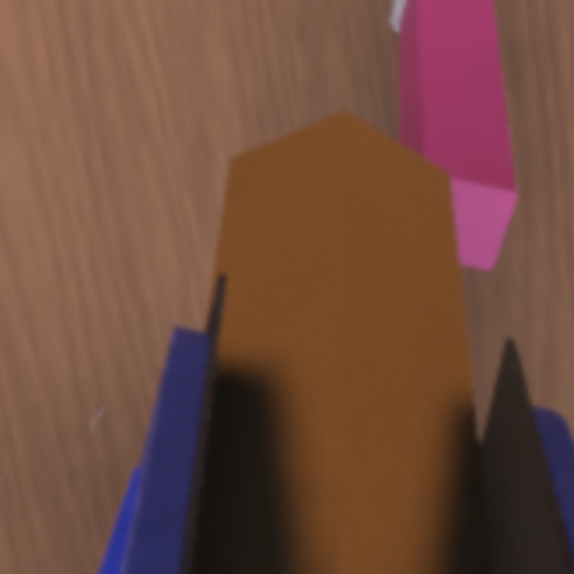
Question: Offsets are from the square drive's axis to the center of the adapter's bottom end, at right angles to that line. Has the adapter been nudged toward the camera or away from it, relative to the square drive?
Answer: Toward it

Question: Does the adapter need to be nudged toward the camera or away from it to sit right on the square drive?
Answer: Away from it

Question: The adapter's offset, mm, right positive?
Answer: -11.5 mm

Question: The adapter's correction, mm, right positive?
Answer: 11.5 mm

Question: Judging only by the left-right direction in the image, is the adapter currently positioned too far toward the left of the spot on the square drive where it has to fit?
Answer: Yes

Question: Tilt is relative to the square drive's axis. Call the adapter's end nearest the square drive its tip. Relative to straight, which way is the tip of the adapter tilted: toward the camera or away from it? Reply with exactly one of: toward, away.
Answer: away

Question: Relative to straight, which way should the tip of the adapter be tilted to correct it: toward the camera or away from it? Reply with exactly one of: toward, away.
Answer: toward

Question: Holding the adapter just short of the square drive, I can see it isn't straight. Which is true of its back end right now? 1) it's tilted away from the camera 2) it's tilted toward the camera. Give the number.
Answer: 2

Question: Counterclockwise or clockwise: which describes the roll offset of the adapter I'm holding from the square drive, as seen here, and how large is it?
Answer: Counterclockwise, 9°.

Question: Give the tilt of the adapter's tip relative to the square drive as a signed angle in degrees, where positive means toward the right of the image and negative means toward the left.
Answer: -2°

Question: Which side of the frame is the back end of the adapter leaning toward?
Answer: Right

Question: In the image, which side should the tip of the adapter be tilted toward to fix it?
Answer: Right
